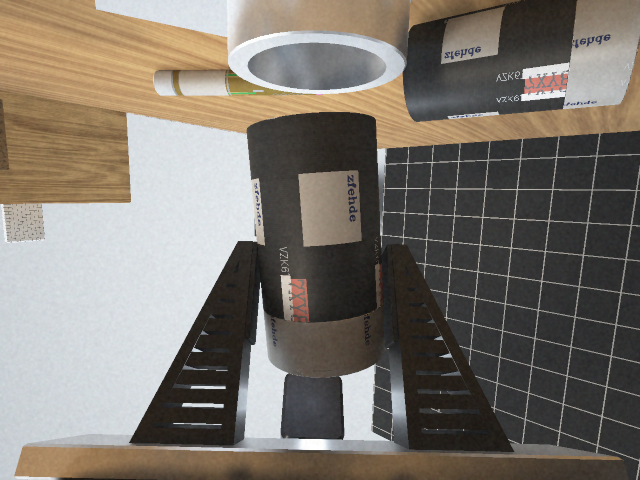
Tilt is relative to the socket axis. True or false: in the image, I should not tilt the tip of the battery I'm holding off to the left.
True

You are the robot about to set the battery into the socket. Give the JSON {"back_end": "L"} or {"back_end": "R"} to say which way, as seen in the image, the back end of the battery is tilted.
{"back_end": "R"}

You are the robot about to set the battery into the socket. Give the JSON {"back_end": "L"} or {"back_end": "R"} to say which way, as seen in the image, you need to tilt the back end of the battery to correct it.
{"back_end": "L"}

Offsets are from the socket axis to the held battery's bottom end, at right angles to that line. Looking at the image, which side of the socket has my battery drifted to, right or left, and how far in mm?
Left, 1 mm

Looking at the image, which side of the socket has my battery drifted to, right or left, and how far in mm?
Left, 1 mm
